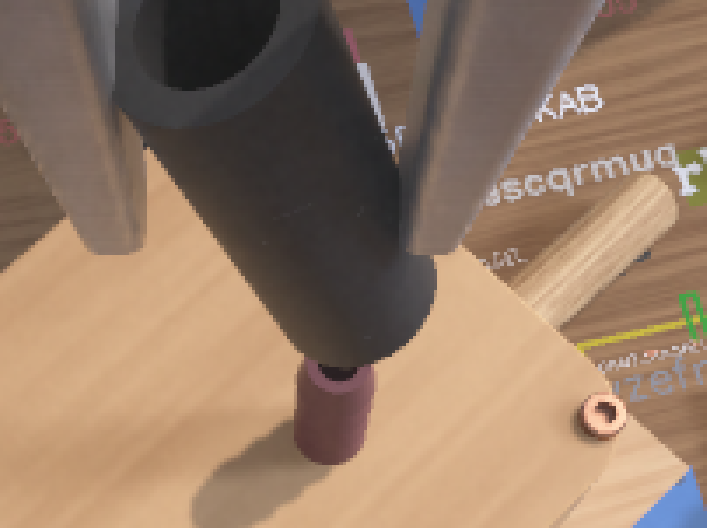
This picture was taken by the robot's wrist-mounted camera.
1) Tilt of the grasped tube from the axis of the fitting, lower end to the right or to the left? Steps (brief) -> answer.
Lower end at [356, 292]
30 mm back along its center line: [253, 105]
If it were straight, that would be at [386, 88]
The difference has a component of 130.5 px to the left
At about 13.88 px/mm, that's 130.5 / 13.88 = 9.4 mm
Its tail end leans asin(9.4 / 30) = 18° that way, so its lower end points to the right
Answer: right

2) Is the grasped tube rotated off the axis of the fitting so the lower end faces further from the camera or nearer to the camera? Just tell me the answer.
further

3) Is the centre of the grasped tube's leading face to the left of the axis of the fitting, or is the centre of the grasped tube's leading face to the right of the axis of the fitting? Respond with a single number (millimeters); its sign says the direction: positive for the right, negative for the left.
0.8

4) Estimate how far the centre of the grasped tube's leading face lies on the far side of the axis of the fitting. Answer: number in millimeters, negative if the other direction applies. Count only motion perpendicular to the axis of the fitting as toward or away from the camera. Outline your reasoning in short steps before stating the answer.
Lower end at [356, 292], fitting at [338, 362]
Gap along the axis ≈ 27.0 mm
Pushed straight on, it lands at [340, 403]
Its miss has a component of 40.6 px nearer to the camera
Scale that way ≈ 7.91 px/mm
Offset = 40.6 / 7.91 = 5.1 mm
Answer: -5.1
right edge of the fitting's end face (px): [371, 366]
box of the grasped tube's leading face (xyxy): [279, 216, 437, 369]
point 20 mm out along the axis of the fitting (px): [349, 278]
